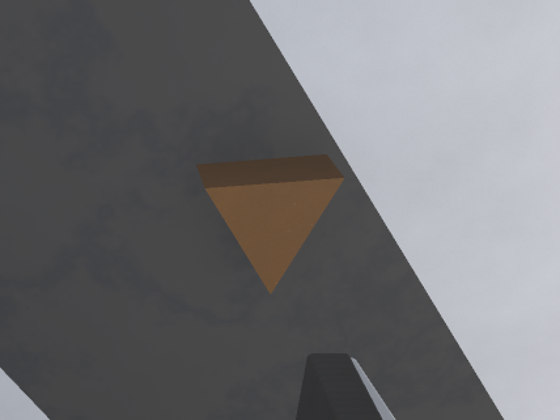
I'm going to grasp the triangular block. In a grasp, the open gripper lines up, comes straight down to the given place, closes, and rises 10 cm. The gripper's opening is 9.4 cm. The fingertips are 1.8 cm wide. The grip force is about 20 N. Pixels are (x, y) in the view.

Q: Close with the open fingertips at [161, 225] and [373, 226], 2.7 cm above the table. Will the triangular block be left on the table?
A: Yes
